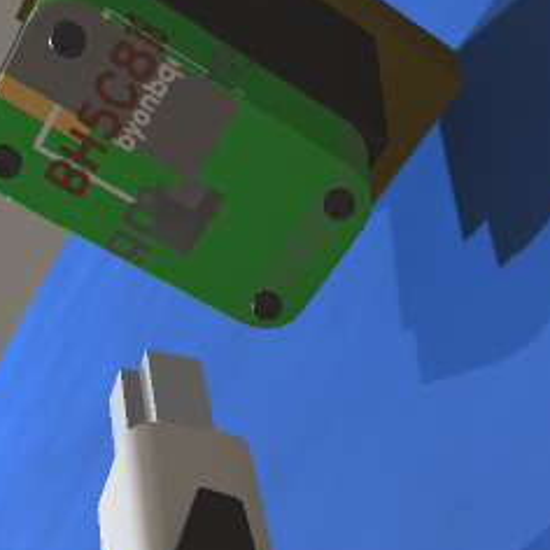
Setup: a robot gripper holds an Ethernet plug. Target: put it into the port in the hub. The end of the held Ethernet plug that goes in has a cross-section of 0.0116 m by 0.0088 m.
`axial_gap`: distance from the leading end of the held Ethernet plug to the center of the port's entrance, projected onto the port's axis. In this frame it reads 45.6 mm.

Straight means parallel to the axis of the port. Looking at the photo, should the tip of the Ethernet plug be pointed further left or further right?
It should be pointed further right.

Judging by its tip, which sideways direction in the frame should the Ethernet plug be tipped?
Right

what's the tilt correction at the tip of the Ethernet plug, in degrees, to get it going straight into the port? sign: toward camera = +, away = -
-3°

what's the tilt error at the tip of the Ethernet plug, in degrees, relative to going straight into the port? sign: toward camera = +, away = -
+3°

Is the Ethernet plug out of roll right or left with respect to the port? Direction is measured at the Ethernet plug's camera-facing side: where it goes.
Left

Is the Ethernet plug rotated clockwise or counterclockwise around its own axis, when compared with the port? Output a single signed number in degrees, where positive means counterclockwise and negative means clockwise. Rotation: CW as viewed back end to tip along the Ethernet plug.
12

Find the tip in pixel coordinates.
x=160, y=390

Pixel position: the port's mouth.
x=185, y=215

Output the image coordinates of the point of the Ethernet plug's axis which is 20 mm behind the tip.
x=178, y=509

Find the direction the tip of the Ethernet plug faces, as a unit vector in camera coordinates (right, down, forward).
[-0.23, -0.70, 0.68]

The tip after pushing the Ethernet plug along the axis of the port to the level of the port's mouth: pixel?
x=188, y=212

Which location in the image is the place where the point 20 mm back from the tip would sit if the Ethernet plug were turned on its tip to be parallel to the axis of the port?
x=142, y=499

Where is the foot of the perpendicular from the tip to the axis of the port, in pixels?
x=156, y=393
